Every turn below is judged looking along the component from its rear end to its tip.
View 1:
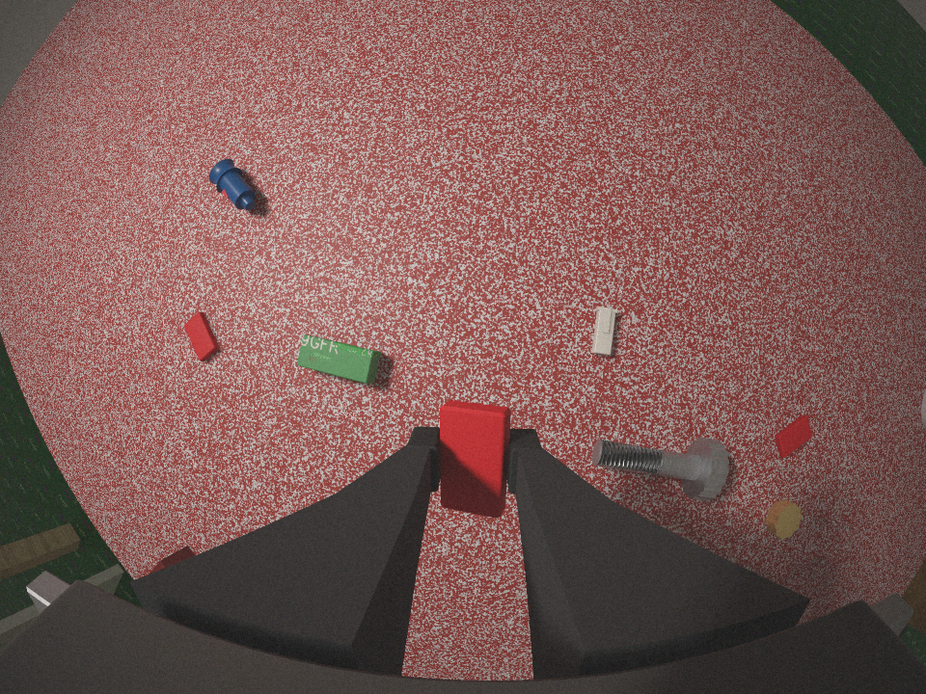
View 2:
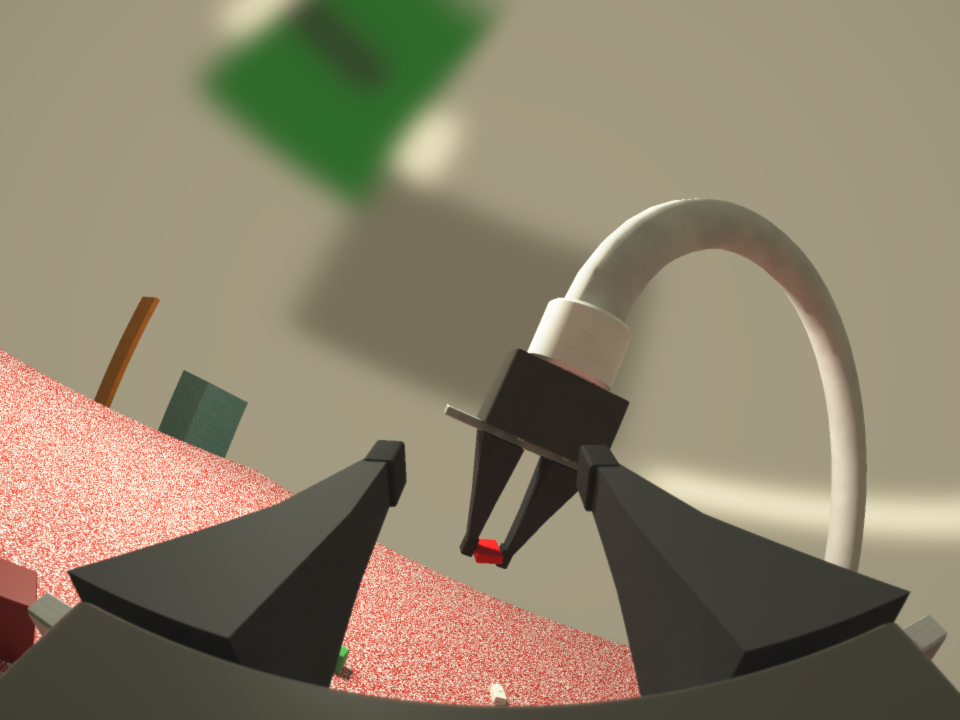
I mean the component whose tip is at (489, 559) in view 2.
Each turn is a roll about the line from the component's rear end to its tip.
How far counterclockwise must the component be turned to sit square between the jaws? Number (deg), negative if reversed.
18
